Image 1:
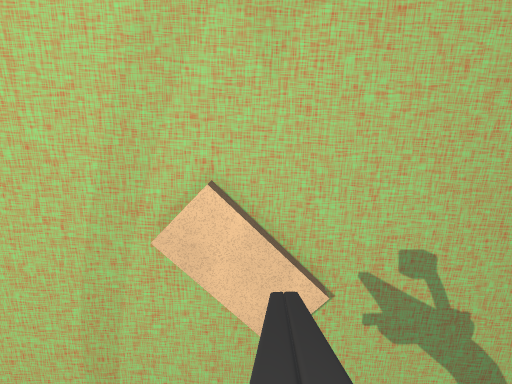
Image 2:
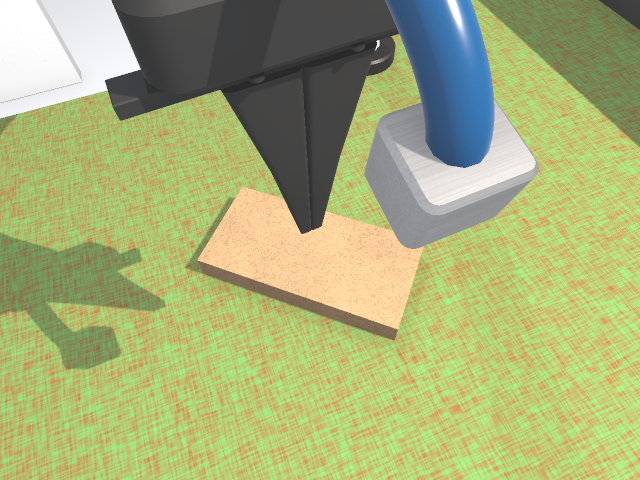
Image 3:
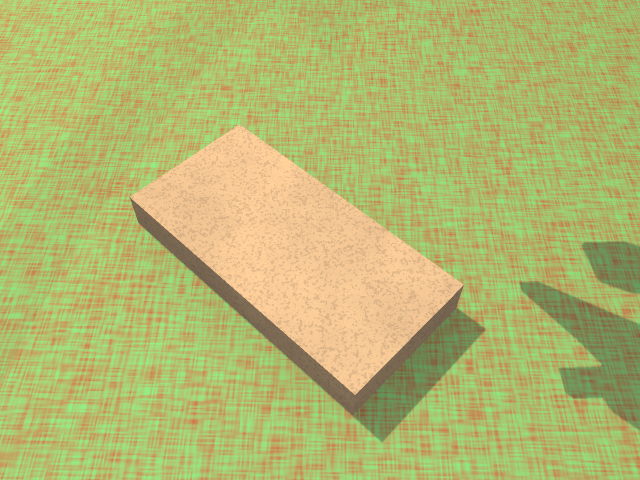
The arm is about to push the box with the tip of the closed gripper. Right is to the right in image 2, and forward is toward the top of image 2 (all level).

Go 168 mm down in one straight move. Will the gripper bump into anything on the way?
No.
